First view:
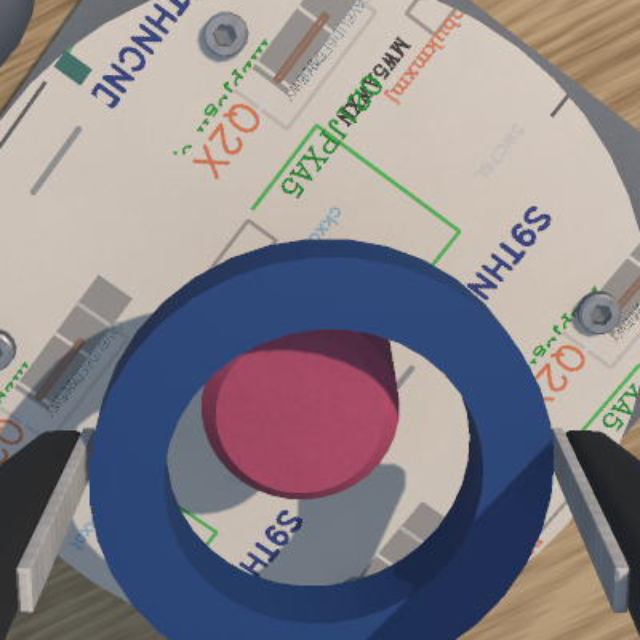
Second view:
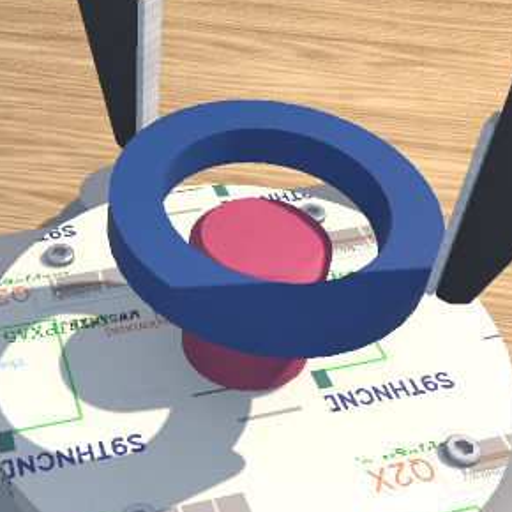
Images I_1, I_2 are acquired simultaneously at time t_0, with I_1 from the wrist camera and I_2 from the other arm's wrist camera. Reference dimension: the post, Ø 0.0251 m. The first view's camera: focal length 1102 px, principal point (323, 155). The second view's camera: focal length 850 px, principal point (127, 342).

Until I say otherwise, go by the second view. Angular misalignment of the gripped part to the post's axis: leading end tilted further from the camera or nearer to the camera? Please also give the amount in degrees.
3° further
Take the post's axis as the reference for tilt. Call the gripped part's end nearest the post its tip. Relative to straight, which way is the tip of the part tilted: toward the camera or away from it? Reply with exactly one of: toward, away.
away
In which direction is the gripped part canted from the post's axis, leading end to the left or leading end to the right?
left
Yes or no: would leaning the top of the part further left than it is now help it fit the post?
yes
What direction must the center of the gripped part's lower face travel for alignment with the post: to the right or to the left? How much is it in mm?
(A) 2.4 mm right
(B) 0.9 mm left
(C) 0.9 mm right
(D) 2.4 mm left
B
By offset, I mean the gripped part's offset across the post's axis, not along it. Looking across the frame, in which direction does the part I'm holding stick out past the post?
To the right.
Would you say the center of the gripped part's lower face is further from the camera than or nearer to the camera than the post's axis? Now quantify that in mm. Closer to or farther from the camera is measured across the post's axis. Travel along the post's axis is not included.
3.7 mm nearer
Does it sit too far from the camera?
No.
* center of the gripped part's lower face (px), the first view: (320, 450)
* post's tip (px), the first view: (300, 415)
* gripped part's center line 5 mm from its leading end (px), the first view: (323, 470)
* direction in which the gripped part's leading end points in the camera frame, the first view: [-0.09, -0.21, 0.97]
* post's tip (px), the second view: (261, 234)
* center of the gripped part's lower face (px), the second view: (267, 233)
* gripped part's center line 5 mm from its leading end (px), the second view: (273, 211)
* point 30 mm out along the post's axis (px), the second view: (286, 77)
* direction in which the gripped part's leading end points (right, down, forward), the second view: [-0.07, 0.63, 0.77]
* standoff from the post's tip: 3.4 mm
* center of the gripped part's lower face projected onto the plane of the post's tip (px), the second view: (264, 249)
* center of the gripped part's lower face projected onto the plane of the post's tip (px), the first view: (320, 437)
